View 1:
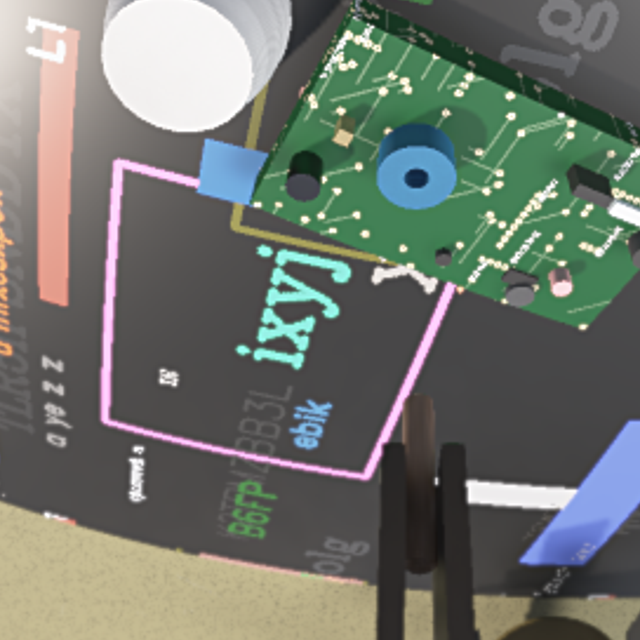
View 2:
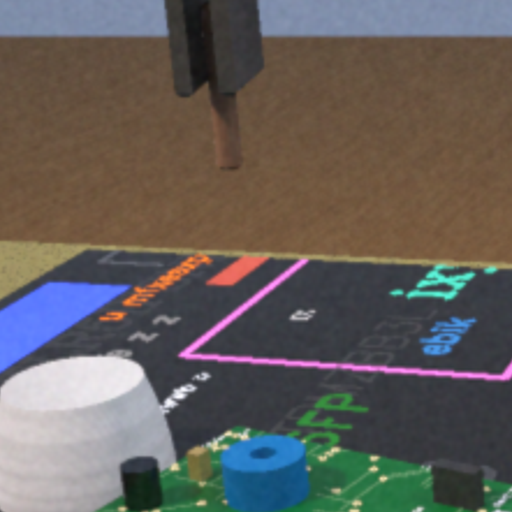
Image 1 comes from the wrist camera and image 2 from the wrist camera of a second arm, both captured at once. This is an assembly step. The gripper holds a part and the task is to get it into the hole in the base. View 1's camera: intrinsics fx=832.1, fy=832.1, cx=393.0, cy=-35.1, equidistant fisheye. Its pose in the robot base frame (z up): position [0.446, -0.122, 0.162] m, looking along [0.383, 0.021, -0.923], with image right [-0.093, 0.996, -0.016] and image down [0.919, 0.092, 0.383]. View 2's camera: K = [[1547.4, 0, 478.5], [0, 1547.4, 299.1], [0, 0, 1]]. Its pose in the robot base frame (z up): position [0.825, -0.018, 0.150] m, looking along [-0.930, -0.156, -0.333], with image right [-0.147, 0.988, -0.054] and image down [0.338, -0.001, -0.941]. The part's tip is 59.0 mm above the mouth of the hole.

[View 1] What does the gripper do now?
It's lined up and straight, so slide it straight in.

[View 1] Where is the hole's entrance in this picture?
[416, 178]

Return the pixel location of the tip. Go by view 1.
[417, 398]

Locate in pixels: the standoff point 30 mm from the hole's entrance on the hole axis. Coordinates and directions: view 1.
[417, 275]

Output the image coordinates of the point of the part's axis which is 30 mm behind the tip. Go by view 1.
[419, 563]

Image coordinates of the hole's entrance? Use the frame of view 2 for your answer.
[263, 453]

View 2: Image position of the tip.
[230, 168]

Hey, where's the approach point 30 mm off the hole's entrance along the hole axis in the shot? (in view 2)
[247, 312]

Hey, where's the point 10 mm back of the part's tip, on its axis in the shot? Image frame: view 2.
[225, 115]

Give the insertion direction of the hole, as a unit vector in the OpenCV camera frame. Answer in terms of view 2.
[0.05, 0.94, 0.33]

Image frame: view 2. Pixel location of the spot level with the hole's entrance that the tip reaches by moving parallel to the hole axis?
[262, 453]

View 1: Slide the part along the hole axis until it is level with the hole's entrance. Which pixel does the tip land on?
[415, 179]

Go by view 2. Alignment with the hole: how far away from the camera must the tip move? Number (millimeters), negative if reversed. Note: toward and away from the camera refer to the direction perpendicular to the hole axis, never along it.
0
